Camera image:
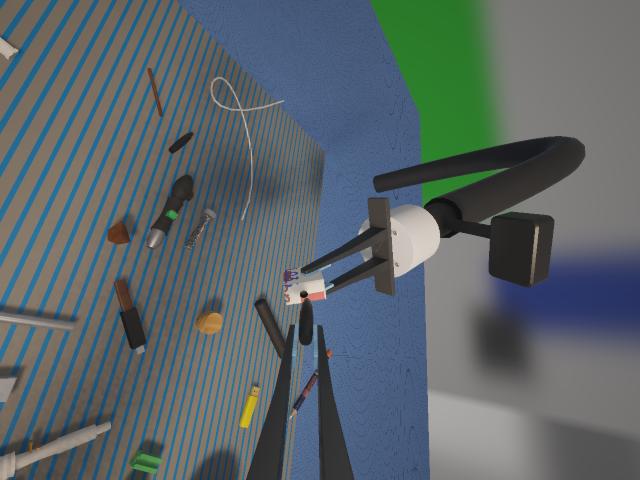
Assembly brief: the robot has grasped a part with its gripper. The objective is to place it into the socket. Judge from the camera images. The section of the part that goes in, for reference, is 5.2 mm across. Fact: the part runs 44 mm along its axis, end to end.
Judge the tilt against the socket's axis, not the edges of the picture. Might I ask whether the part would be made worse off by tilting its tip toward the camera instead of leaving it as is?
Yes

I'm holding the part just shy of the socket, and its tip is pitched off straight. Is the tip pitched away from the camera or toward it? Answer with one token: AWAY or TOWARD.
TOWARD

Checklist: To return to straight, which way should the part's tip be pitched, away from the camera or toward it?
The tip should be pitched 2° away from the camera.

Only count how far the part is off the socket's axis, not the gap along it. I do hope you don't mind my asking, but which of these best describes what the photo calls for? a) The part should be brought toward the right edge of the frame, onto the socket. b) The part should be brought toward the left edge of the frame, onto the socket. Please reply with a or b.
b

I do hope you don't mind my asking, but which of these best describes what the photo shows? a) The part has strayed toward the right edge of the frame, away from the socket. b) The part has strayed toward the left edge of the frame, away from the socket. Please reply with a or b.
a

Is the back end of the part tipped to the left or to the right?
left

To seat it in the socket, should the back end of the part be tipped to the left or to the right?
right
